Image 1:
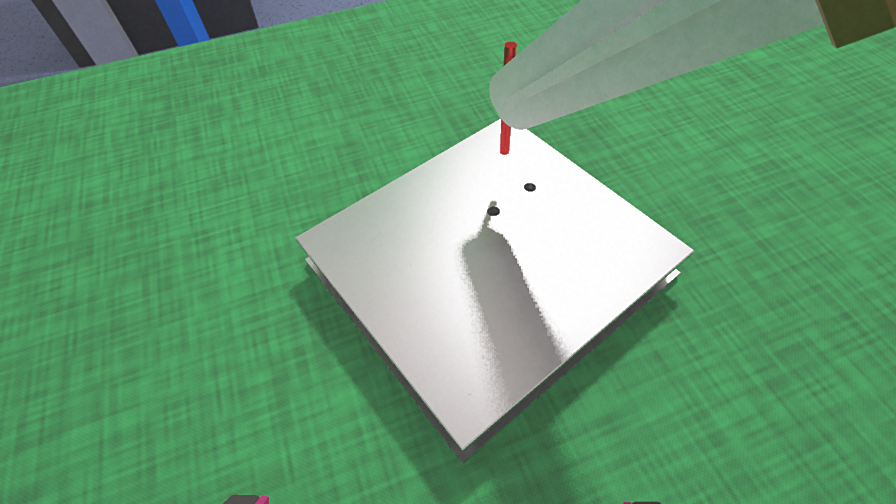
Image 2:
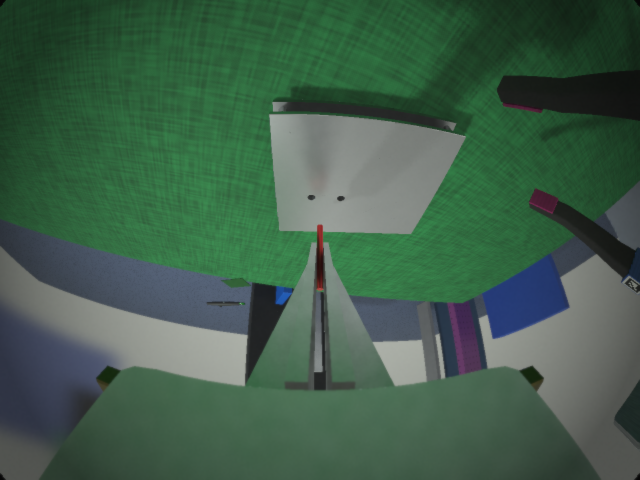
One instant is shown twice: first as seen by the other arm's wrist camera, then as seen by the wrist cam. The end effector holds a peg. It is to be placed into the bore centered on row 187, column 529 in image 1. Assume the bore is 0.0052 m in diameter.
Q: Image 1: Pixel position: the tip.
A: [504, 151]
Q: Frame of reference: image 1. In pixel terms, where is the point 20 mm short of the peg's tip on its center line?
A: [507, 108]
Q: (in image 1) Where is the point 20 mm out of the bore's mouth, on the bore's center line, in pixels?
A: [535, 150]
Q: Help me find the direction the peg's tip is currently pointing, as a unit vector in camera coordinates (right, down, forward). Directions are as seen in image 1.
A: [0.05, 0.62, 0.78]
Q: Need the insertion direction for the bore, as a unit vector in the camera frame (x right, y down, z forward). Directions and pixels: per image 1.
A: [0.03, 0.58, 0.81]
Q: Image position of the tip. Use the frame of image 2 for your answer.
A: [319, 225]
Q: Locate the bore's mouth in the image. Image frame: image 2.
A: [311, 197]
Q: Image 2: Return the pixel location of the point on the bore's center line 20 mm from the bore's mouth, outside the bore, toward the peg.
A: [311, 221]
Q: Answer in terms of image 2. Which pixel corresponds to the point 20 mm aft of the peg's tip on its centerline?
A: [319, 252]
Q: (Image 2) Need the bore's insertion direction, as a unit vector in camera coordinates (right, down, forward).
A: [-0.02, -0.84, 0.54]
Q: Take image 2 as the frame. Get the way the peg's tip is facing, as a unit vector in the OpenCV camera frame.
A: [0.00, -0.86, 0.51]
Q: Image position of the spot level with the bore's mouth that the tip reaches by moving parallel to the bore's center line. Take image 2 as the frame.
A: [319, 207]
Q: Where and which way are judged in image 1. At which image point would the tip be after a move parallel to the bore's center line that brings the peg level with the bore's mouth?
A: [502, 180]
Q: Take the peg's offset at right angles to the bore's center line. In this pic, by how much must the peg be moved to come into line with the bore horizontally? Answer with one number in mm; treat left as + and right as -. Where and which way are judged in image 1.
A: -12 mm
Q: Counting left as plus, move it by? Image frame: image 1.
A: -12 mm
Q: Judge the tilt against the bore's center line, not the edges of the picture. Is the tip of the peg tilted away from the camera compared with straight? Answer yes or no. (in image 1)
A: no
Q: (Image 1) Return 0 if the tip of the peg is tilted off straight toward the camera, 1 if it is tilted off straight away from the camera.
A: 0
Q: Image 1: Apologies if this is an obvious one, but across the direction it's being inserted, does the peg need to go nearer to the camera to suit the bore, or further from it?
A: nearer
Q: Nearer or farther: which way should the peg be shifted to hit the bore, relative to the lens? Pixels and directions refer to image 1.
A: Nearer
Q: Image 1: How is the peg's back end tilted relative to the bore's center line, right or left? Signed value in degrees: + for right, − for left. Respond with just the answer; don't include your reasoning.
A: -1
